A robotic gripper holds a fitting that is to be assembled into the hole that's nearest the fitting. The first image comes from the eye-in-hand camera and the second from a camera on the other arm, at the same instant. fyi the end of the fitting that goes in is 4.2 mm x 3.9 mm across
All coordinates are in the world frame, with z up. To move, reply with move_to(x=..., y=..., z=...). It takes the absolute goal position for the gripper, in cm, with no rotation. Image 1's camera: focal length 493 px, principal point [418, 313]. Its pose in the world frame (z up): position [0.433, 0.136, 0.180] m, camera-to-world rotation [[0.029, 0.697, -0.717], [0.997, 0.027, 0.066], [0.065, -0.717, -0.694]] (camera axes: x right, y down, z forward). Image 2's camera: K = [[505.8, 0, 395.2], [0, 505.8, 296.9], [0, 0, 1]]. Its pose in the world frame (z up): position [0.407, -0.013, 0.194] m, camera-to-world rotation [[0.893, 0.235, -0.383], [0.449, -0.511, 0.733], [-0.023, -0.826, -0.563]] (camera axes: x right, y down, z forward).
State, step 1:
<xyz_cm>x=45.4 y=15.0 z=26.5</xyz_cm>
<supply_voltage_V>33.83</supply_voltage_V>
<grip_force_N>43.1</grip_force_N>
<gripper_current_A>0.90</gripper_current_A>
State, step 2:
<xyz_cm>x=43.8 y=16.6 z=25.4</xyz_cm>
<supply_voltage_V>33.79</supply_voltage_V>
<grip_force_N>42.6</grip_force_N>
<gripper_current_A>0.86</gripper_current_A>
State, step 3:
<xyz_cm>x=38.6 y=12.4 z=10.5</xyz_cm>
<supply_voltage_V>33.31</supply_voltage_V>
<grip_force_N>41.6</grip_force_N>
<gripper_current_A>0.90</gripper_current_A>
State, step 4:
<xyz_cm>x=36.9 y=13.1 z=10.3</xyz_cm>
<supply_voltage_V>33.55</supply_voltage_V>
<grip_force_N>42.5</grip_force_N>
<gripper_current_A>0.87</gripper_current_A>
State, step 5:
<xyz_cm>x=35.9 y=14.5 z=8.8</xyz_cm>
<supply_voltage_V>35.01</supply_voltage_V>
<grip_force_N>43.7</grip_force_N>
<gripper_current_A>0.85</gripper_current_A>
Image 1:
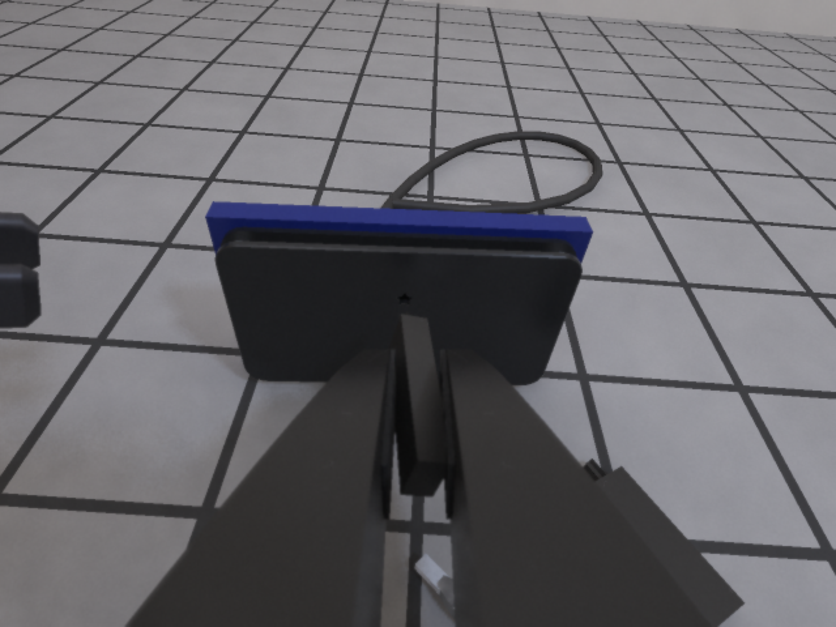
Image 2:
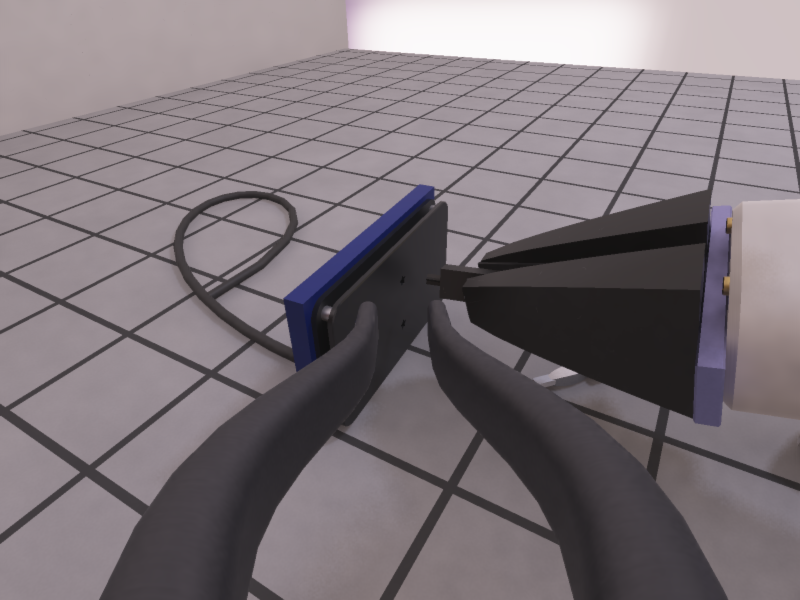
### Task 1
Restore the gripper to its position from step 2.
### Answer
move_to(x=43.8, y=16.6, z=25.4)
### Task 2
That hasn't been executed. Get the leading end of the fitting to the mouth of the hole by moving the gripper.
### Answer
move_to(x=34.8, y=14.5, z=8.4)
